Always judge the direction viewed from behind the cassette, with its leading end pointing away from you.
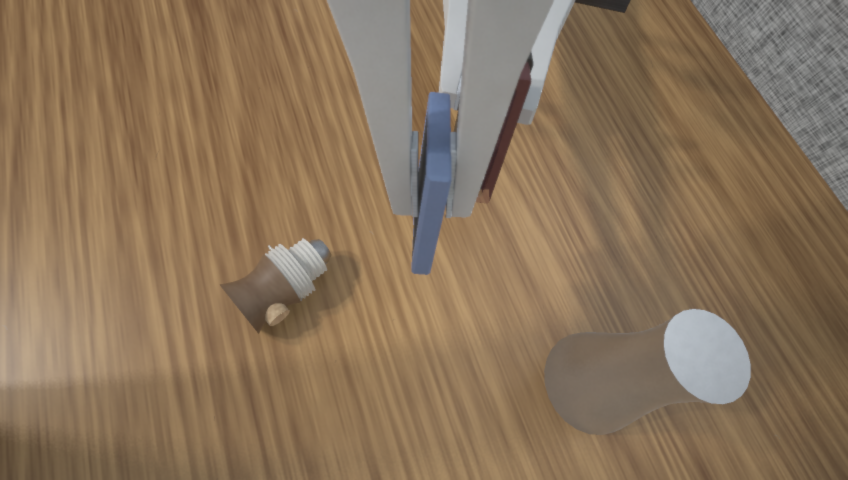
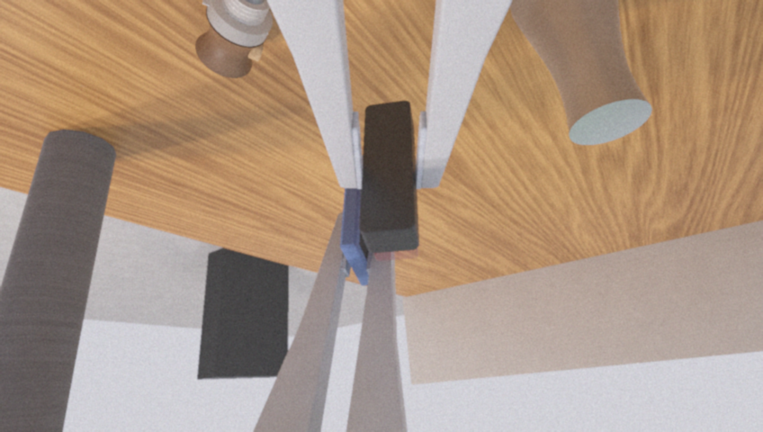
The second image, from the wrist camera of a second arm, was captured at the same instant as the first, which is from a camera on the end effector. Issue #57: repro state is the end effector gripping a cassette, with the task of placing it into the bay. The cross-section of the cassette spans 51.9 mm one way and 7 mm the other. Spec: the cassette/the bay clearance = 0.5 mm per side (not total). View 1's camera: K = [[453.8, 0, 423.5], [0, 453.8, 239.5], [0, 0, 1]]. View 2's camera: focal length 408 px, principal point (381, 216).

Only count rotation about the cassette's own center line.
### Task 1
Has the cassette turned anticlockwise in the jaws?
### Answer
No
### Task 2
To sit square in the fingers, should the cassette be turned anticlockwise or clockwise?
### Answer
Anticlockwise
